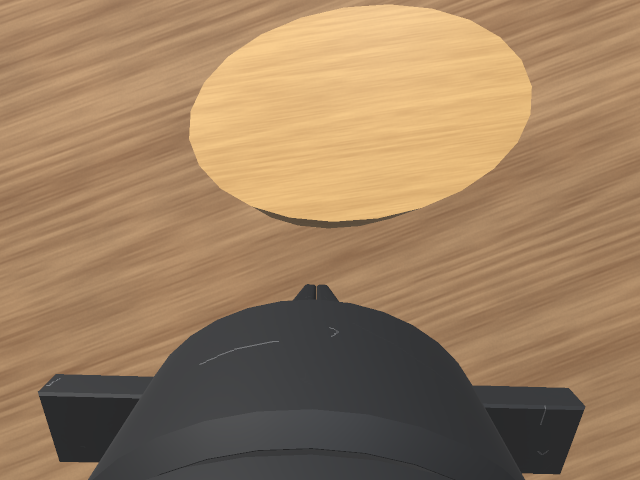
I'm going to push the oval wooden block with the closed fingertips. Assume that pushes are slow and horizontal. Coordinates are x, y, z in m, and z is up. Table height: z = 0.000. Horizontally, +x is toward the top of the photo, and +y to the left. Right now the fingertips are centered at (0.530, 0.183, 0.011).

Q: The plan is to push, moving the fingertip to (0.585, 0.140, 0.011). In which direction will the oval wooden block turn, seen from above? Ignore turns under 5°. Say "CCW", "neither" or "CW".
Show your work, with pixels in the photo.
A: The push goes from (316, 291) to (428, 148).
In the photo, it goes mostly up.
The center of mass is at (353, 135). Projected to the push's height, it's at (350, 144).
The push's line passes right of the center of mass.
Pushing up, right of the center of mass, turns it counterclockwise.
Answer: CCW

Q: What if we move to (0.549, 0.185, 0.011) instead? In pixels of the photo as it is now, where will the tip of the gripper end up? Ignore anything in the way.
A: (309, 241)

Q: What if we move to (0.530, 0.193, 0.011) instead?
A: (289, 292)
